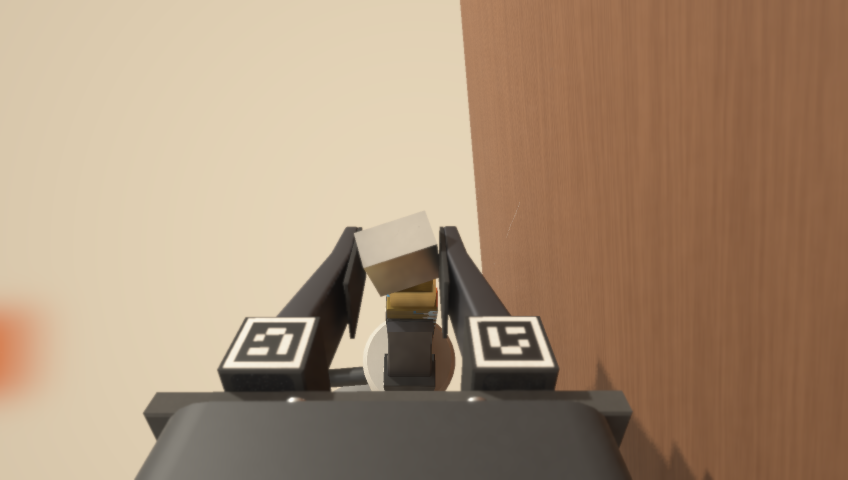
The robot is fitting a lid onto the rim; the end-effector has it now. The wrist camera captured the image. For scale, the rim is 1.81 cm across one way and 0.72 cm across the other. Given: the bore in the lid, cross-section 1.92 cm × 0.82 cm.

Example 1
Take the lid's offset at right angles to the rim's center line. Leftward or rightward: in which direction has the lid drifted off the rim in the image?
Leftward
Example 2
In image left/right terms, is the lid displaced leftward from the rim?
Yes
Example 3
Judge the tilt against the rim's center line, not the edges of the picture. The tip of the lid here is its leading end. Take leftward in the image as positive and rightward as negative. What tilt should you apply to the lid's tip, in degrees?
7°
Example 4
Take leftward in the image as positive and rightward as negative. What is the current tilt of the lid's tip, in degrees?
-7°
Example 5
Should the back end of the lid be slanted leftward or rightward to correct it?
It should be slanted rightward.
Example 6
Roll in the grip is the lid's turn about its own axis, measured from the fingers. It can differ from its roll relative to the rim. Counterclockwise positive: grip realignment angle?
-17°
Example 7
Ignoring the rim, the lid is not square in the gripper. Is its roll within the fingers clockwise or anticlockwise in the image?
Anticlockwise
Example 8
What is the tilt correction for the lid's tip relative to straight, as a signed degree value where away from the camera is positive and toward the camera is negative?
-4°
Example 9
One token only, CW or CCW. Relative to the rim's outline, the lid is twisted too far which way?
CCW
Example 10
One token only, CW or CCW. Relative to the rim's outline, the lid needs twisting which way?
CW
